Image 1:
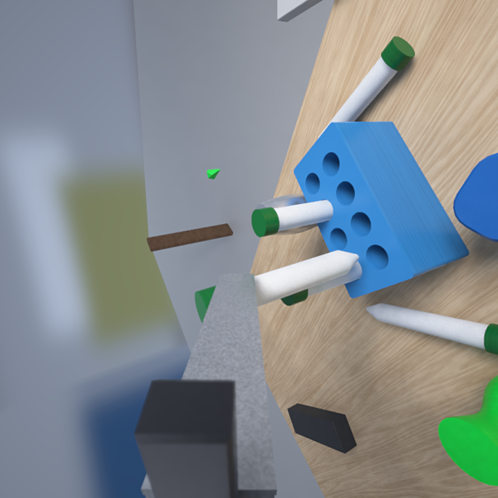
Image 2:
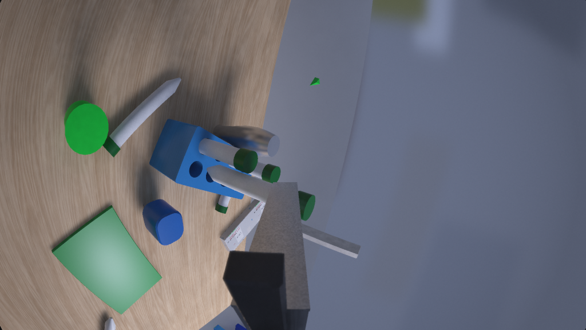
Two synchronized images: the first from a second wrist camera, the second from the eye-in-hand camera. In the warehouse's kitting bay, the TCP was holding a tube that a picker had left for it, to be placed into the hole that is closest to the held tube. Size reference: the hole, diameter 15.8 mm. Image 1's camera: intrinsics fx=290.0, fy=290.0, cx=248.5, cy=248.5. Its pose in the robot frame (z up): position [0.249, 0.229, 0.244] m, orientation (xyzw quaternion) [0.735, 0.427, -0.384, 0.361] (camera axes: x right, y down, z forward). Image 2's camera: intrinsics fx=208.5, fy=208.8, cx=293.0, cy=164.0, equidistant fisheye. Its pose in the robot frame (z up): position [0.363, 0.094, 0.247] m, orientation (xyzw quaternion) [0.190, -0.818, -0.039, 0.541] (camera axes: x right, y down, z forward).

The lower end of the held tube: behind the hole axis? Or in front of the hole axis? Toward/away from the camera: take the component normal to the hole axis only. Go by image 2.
behind
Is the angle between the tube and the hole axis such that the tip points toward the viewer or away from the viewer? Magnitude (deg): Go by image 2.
away, 1°
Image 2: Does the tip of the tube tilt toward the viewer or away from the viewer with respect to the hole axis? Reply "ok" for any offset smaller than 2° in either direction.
ok
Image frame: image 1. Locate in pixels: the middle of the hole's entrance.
[376, 257]
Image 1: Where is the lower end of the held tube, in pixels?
[356, 257]
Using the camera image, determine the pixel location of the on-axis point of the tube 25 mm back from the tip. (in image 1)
[324, 267]
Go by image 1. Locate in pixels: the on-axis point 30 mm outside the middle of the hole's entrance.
[340, 269]
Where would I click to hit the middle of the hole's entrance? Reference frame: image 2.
[196, 169]
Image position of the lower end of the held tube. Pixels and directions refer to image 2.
[208, 169]
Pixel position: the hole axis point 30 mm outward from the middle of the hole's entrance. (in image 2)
[217, 179]
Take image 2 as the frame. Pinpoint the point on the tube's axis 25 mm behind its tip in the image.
[227, 177]
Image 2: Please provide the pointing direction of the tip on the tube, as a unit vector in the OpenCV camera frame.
[-0.87, -0.24, 0.43]
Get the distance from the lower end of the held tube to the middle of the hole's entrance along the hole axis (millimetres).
10 mm
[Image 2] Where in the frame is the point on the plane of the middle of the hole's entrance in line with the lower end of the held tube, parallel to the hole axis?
[201, 165]
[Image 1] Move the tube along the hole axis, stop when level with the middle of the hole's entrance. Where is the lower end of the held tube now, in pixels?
[368, 253]
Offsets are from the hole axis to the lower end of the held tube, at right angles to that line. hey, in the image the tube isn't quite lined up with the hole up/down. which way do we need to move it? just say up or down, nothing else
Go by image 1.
down
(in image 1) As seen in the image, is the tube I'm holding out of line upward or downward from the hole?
upward
